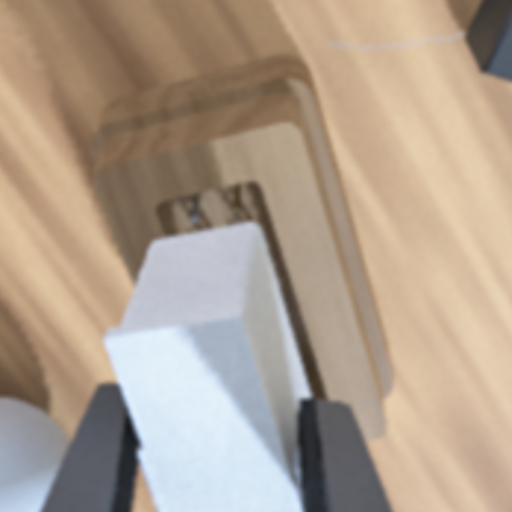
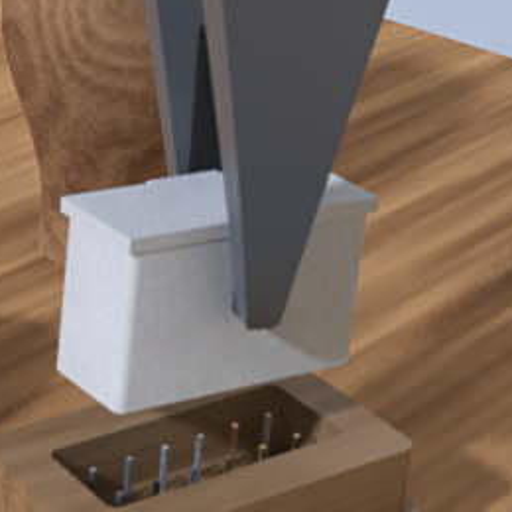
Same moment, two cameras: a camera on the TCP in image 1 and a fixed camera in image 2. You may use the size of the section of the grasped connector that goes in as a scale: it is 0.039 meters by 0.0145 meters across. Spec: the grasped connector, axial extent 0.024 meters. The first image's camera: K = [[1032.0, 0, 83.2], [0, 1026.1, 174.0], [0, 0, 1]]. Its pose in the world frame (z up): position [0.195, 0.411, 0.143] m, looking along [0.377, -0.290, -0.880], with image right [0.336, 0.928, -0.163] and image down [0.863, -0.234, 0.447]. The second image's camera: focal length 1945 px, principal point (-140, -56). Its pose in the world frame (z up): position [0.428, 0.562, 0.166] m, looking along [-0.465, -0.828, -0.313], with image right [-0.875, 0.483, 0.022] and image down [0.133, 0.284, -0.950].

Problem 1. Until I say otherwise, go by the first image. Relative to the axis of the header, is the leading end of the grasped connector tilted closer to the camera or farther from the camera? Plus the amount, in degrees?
3° farther
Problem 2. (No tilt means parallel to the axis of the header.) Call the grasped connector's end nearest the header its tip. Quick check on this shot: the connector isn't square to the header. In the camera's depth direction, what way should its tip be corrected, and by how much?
Toward the camera, 3°
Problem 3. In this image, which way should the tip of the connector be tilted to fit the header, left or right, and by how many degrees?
Left, 4 degrees
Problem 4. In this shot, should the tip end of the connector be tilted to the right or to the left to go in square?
It should be tilted to the left.
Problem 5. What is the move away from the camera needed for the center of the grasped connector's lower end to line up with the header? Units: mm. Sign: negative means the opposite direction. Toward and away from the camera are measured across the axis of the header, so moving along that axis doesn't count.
0.0
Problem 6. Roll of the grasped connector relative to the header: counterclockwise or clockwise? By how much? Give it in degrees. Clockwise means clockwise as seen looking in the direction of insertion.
1° clockwise
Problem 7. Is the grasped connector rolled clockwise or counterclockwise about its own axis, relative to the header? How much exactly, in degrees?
1° clockwise
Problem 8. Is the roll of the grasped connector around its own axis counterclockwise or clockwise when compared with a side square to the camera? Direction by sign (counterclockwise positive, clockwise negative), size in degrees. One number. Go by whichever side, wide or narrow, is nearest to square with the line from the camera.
23
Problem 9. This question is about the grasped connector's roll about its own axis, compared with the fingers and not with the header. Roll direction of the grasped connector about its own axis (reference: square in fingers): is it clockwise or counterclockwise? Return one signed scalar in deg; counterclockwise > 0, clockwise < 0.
19
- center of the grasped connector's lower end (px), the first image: (243, 360)
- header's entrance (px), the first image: (245, 309)
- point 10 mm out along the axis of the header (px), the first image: (243, 352)
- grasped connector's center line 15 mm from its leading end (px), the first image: (231, 431)
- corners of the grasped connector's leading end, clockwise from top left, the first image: (147, 240), (259, 219), (333, 472), (229, 483)
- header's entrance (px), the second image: (197, 442)
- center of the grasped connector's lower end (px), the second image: (204, 366)
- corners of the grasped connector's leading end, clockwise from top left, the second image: (52, 368), (281, 321), (352, 364), (117, 417)
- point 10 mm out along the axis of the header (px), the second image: (203, 377)
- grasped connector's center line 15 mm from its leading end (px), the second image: (215, 262)
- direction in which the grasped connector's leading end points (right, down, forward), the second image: [-0.06, 0.97, 0.24]
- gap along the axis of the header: 11.7 mm
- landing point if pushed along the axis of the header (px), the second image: (197, 442)
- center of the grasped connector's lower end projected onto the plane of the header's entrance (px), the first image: (245, 310)
